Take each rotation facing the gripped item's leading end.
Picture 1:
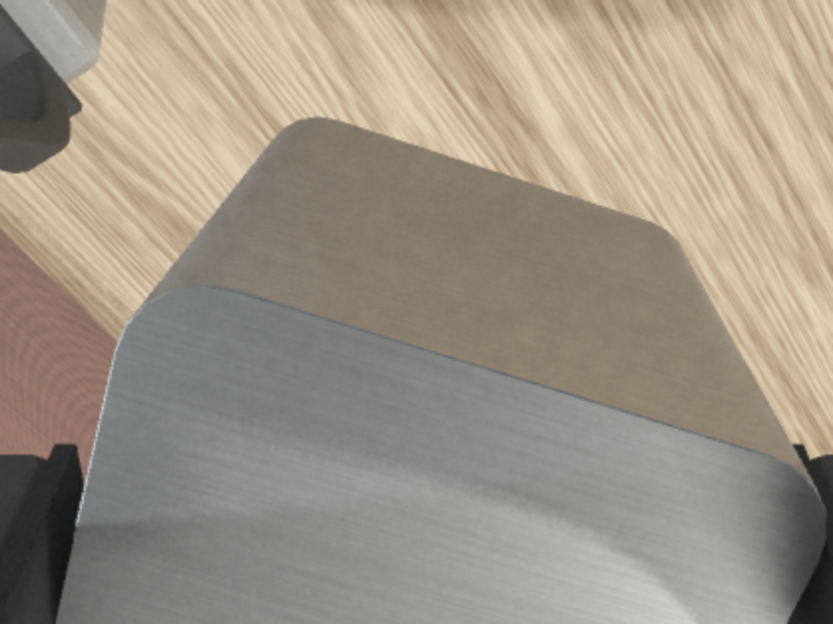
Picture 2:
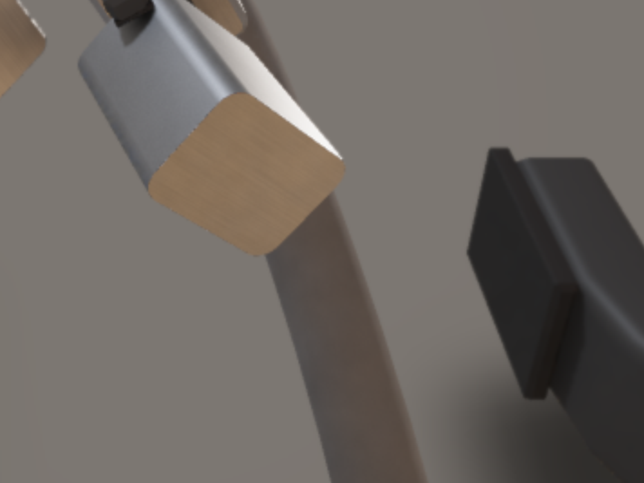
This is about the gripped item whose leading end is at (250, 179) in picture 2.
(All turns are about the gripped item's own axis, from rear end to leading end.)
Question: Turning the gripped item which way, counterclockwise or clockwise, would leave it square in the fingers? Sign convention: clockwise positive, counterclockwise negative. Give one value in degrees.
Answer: +18
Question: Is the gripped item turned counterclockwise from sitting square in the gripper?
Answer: yes
